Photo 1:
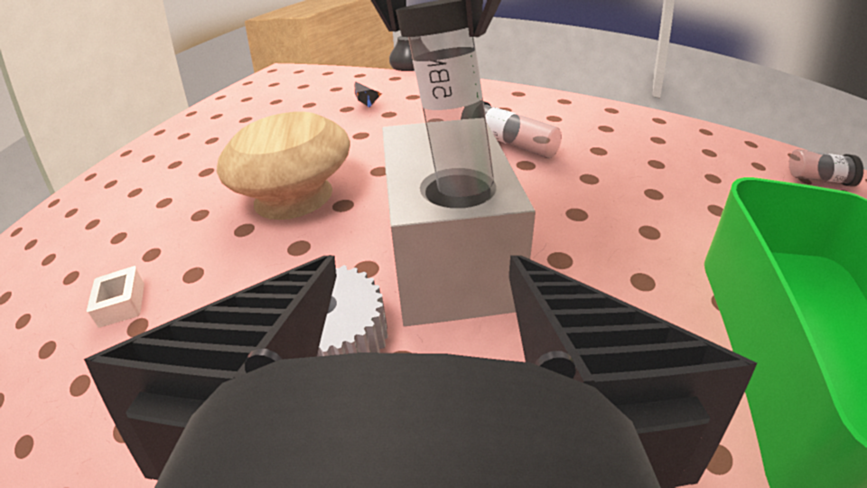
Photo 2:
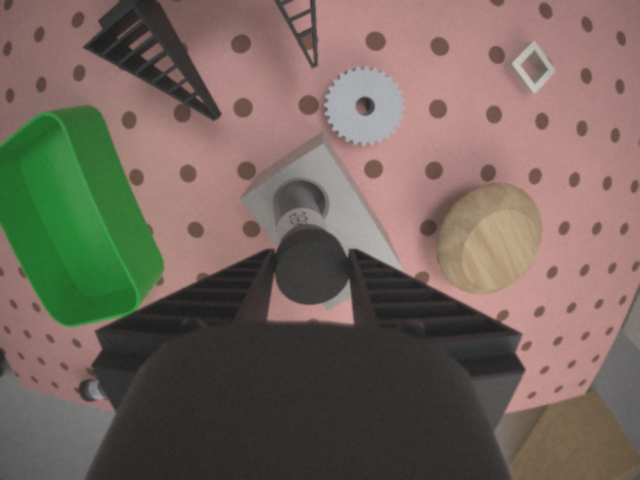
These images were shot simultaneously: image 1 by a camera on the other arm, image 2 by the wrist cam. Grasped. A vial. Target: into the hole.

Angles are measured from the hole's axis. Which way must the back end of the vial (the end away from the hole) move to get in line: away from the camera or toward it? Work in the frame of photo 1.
Toward it
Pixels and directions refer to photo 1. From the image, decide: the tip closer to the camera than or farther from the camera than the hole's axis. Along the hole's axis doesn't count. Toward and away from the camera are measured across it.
Closer
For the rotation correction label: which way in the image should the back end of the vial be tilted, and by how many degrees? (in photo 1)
Right, 8°
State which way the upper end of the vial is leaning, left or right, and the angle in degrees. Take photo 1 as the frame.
Left, 8 degrees
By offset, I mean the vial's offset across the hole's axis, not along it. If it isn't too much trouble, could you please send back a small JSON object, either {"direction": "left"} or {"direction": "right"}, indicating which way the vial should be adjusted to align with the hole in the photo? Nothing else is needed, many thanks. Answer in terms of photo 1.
{"direction": "left"}
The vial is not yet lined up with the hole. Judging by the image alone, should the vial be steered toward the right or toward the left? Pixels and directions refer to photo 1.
Toward the left
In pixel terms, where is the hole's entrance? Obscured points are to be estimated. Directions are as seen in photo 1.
(458, 186)
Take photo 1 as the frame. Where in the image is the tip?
(466, 185)
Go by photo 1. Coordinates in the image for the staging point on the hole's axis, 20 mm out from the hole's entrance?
(457, 139)
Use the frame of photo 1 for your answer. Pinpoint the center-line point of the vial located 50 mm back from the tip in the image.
(444, 54)
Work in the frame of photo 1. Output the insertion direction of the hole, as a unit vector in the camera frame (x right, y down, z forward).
[0.04, 0.78, 0.62]
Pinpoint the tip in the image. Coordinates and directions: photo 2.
(293, 204)
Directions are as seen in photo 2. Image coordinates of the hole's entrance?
(301, 204)
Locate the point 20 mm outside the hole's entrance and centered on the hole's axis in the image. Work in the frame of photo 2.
(298, 218)
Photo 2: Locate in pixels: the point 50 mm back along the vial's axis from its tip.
(306, 249)
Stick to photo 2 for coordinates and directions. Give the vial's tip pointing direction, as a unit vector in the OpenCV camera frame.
[-0.16, -0.43, 0.89]
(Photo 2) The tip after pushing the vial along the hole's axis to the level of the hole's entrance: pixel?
(293, 203)
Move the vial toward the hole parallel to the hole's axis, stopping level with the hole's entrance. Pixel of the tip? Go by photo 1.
(466, 189)
